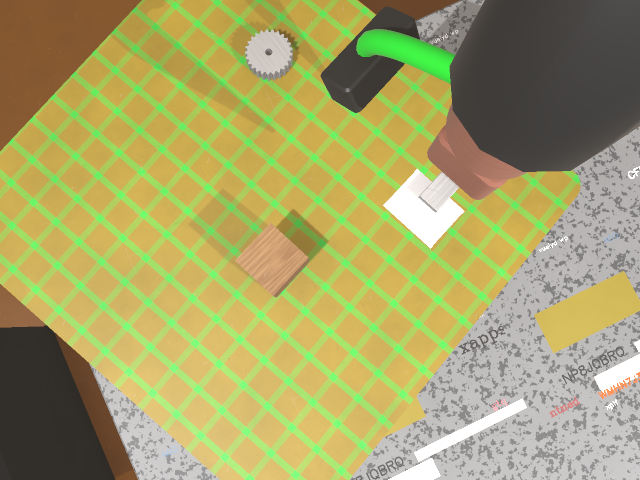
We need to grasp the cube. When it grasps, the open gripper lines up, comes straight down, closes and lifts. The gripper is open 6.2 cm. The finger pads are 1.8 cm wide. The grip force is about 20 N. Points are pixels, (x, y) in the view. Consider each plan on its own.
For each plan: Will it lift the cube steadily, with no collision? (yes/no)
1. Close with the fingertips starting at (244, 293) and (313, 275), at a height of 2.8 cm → no
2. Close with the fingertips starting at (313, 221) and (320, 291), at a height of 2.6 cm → no
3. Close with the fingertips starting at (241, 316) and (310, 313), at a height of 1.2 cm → no
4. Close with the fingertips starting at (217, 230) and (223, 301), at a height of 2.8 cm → no
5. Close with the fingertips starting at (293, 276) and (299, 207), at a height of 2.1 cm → no
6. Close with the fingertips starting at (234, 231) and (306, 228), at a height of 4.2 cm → no
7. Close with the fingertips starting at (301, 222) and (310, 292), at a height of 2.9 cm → no
